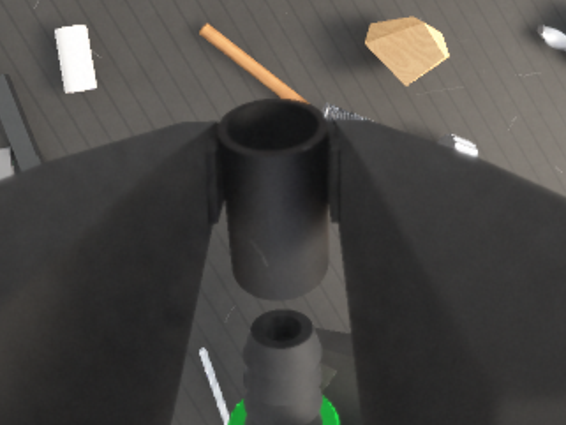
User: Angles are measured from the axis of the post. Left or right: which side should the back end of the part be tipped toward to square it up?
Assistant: Right
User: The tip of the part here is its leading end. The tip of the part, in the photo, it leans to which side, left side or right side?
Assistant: right
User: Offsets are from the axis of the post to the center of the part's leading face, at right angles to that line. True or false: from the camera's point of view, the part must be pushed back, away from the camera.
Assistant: False
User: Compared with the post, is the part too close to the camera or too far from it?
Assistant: Too far
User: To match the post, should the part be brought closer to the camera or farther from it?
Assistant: Closer
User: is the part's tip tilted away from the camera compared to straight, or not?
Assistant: yes
